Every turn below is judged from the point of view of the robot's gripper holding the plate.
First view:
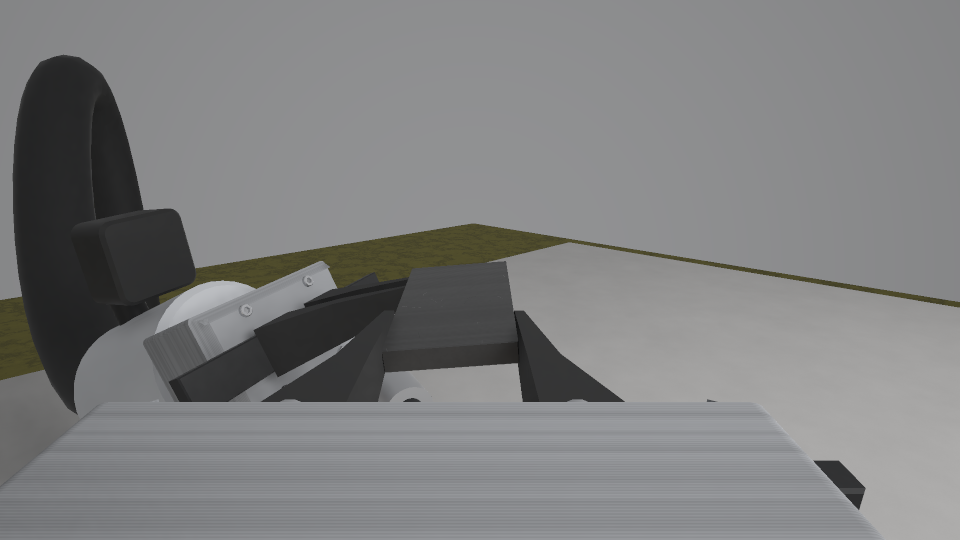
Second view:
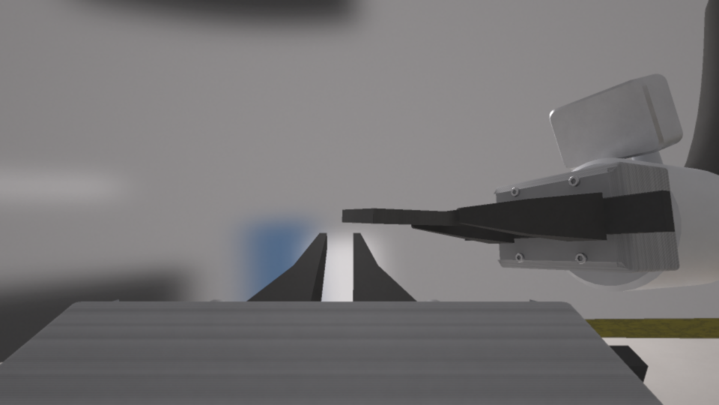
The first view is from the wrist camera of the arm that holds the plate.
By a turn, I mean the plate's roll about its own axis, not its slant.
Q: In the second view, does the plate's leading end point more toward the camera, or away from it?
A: toward
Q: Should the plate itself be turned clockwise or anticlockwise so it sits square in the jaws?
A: clockwise
